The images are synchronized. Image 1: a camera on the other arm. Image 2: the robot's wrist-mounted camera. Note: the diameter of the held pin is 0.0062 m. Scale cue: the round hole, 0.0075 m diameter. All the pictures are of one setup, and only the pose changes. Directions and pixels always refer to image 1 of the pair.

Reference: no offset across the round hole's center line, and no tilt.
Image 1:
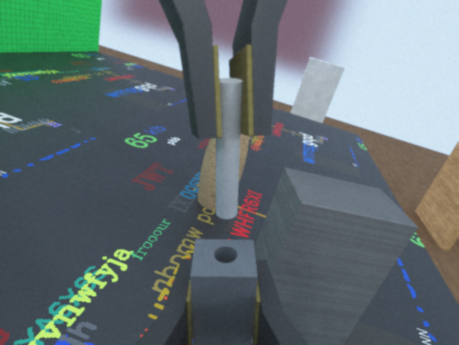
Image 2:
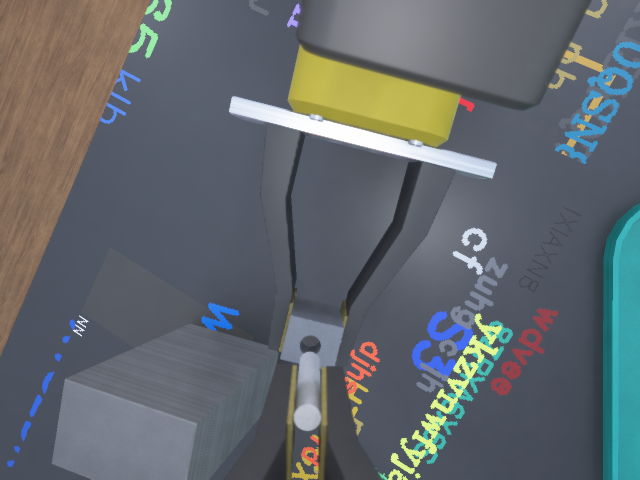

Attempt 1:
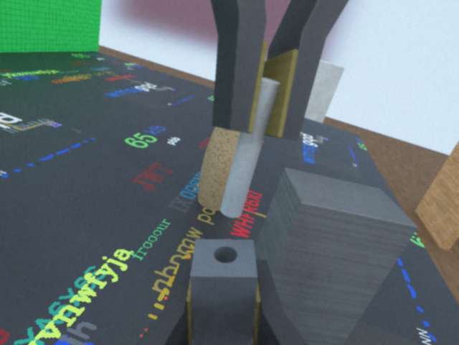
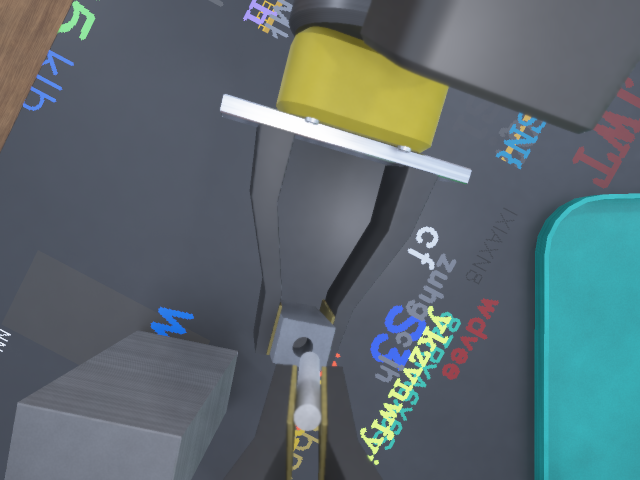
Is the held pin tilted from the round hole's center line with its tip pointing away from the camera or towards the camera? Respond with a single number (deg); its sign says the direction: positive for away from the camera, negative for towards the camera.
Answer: -2
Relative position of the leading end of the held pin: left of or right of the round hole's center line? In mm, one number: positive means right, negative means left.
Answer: 1
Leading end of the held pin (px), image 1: (230, 211)
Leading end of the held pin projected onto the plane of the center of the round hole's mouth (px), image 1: (229, 256)
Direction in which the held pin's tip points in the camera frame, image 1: [-0.23, 0.88, 0.42]

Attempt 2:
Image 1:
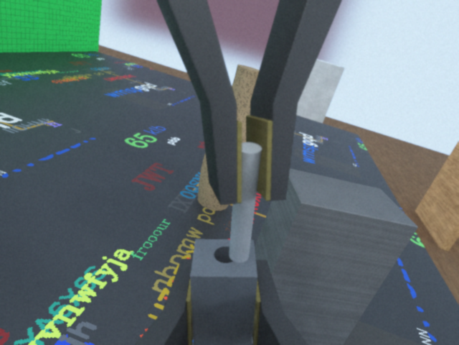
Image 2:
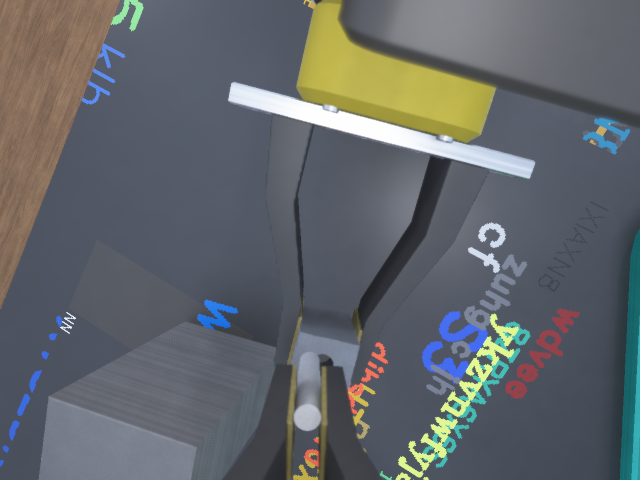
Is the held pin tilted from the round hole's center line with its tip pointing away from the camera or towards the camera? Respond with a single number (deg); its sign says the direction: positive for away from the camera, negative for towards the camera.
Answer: 3
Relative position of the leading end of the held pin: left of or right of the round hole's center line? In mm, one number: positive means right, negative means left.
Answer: 4
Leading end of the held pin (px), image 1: (238, 255)
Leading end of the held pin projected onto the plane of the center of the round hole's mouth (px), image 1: (238, 255)
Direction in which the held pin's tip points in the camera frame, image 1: [-0.05, 0.86, 0.51]

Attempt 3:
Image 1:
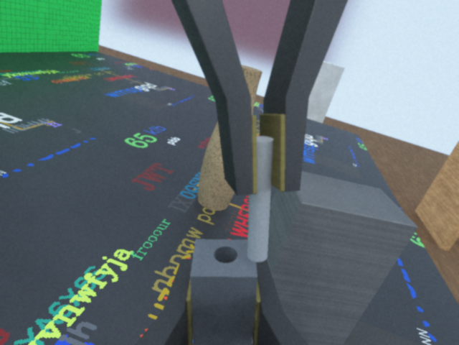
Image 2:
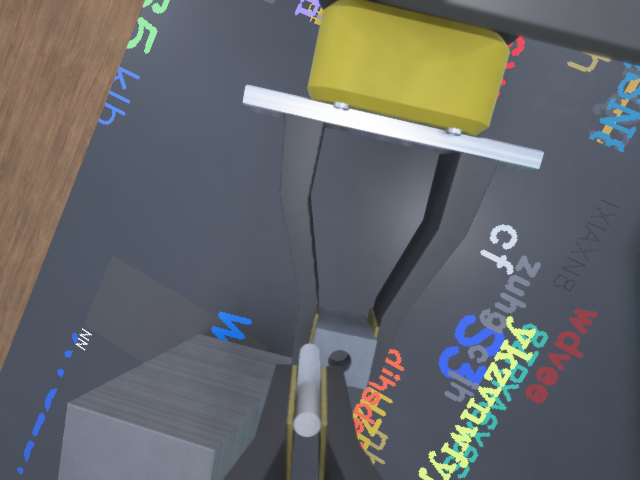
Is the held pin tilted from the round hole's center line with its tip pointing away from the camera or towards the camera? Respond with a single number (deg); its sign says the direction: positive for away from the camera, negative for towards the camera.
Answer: -7
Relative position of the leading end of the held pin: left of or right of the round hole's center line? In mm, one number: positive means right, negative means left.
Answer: 10
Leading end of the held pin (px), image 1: (257, 255)
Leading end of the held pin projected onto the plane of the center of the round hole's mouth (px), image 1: (257, 256)
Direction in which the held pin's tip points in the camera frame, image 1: [0.00, 0.93, 0.36]

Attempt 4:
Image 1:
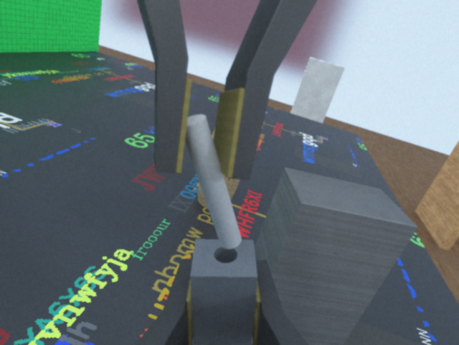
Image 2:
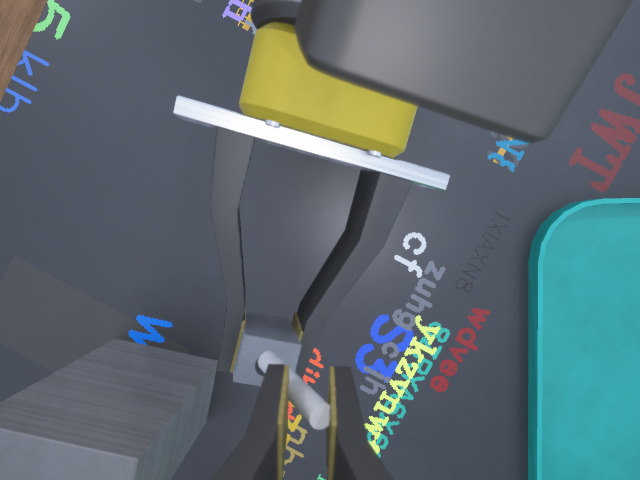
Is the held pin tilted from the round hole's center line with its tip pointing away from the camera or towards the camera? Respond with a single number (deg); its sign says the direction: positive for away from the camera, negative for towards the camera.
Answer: 3
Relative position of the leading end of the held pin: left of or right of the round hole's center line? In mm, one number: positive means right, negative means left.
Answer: 1
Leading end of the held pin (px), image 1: (230, 240)
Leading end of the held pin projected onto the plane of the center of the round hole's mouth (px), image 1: (230, 266)
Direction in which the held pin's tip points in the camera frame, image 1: [0.23, 0.84, 0.49]
